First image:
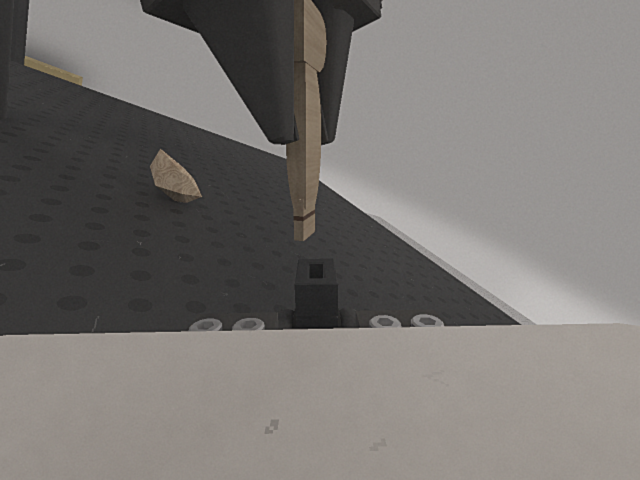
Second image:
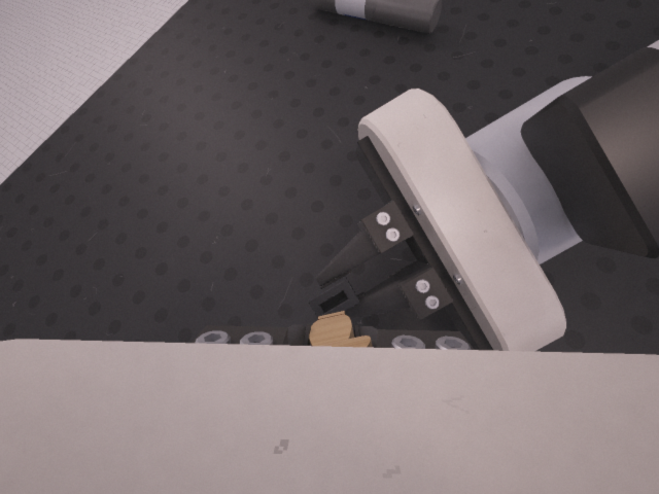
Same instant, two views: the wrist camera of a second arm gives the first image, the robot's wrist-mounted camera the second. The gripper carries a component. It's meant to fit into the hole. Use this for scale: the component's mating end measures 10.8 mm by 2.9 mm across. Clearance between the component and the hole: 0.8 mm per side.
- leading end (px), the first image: (304, 235)
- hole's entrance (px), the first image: (316, 269)
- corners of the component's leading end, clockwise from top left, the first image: (294, 240), (306, 231), (314, 231), (303, 241)
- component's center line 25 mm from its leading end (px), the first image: (304, 151)
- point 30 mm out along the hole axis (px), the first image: (314, 170)
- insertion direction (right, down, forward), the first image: [0.01, 0.96, 0.29]
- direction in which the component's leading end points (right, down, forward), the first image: [-0.01, 0.95, 0.30]
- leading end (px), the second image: (332, 316)
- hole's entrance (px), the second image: (333, 302)
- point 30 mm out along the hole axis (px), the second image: (334, 317)
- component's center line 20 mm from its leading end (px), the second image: (332, 328)
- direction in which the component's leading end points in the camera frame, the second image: [0.01, 0.02, 1.00]
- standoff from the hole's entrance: 10.0 mm
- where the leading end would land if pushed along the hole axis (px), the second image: (332, 311)
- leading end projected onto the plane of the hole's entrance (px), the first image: (305, 266)
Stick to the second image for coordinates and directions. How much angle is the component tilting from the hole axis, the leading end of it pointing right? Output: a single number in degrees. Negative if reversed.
0
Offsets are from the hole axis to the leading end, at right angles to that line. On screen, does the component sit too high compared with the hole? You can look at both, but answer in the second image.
No
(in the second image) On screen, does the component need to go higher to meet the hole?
Yes
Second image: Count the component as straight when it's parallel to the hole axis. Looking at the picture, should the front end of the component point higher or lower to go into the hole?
higher
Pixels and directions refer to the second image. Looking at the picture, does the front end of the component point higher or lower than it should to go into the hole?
lower
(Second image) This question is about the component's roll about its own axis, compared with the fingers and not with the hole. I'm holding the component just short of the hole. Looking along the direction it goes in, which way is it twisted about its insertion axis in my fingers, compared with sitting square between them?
Counterclockwise
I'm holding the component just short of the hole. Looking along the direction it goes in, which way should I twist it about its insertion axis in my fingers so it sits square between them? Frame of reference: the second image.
Clockwise
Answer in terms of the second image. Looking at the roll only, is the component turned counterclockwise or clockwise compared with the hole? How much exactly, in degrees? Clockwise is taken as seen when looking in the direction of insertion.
clockwise, 18°
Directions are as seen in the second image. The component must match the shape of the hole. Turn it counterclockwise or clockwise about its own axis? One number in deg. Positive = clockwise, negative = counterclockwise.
-18
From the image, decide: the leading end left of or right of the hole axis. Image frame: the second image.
left
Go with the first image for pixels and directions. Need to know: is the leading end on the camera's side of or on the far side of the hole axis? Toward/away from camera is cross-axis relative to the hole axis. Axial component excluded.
far side
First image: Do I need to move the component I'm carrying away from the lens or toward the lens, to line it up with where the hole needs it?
I need to move it toward the lens.
